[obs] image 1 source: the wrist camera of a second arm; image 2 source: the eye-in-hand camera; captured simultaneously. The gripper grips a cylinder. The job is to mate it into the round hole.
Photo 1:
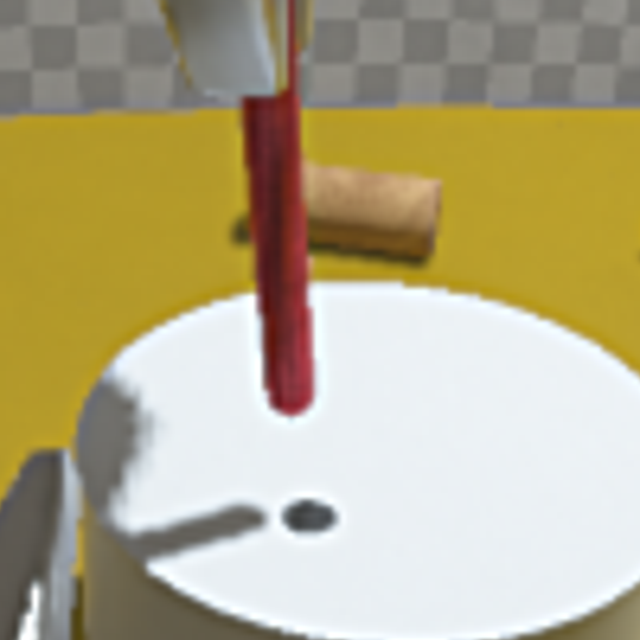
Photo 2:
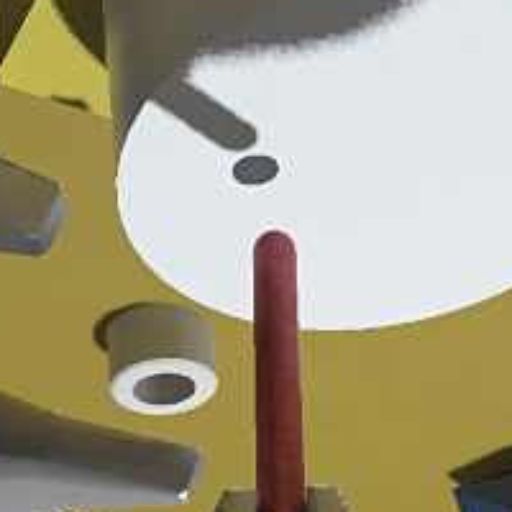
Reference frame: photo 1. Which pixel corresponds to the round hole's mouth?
(308, 517)

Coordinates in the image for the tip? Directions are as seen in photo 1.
(292, 411)

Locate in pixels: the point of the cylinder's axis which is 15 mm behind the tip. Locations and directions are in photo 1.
(281, 271)

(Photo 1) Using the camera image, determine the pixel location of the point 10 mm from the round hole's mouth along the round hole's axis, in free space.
(313, 428)

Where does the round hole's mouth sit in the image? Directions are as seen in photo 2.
(255, 170)

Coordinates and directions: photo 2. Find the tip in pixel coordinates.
(274, 235)

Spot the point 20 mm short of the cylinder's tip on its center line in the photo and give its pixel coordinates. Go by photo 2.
(278, 389)

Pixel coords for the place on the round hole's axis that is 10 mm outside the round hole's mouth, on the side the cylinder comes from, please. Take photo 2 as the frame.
(264, 243)

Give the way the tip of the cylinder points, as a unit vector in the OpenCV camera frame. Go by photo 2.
[-0.02, -0.89, 0.46]

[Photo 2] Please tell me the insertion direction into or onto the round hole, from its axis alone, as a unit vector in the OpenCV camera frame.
[-0.11, -0.92, 0.39]

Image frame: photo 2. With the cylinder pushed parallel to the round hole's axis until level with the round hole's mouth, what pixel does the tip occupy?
(263, 156)

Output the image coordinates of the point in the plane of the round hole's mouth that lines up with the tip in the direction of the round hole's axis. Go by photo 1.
(288, 507)

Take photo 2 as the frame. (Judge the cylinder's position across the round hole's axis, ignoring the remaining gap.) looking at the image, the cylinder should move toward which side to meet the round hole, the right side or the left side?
the left side

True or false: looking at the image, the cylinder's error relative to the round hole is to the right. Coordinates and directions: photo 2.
True

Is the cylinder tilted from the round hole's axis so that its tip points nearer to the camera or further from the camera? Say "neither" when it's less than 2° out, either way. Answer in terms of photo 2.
further

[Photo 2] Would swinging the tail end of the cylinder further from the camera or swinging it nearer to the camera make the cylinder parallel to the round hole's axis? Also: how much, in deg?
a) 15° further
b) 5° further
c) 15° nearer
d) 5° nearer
b

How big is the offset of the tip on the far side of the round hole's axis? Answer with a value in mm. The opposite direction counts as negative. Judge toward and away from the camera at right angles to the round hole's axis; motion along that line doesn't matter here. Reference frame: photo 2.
-2.1

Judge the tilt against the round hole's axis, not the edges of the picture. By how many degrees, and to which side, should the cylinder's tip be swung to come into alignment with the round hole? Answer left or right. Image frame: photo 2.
5 degrees, left

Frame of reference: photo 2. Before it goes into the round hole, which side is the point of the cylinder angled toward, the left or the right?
It's angled toward the right.

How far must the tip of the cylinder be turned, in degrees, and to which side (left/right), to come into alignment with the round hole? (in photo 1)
6 degrees, left
